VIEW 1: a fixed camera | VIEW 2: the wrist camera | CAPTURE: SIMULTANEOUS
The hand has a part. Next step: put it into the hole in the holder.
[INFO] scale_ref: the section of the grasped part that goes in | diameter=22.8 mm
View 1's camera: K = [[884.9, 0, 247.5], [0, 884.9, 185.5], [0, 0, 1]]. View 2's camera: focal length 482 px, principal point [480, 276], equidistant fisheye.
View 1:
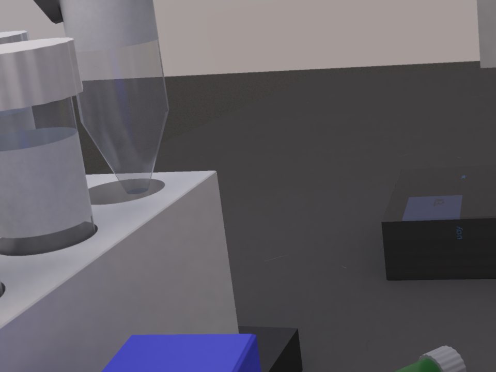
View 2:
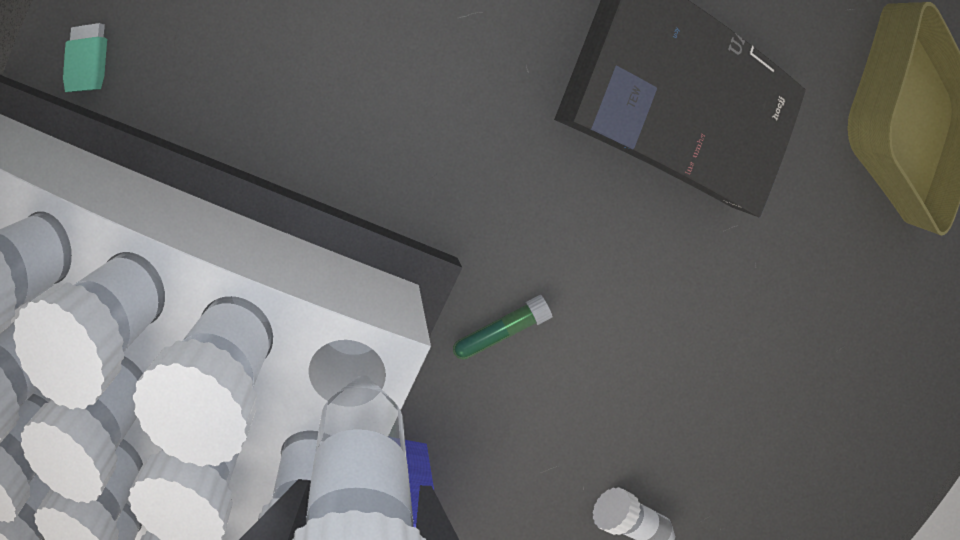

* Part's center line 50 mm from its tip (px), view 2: [360, 498]
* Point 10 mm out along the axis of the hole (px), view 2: [345, 392]
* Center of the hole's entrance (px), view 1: [120, 191]
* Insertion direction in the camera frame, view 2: [-0.19, -0.33, 0.92]
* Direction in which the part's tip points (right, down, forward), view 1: [0.12, 0.96, 0.26]
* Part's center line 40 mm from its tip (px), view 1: [112, 39]
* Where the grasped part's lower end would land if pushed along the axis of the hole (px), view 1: [137, 191]
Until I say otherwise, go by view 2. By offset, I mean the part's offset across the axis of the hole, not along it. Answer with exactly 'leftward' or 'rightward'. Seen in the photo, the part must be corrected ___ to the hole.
leftward
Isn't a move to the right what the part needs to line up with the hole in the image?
No
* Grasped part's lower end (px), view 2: [363, 383]
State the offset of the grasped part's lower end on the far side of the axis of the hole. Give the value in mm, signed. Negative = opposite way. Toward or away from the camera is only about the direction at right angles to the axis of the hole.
2.4
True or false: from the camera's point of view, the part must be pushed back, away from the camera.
False
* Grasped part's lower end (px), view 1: [137, 191]
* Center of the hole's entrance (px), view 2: [347, 374]
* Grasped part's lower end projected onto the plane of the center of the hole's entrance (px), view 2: [363, 382]
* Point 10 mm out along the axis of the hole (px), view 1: [114, 154]
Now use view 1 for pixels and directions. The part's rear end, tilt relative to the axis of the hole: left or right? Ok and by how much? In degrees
0 deg
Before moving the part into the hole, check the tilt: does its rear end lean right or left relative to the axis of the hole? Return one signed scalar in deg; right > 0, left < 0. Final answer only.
0
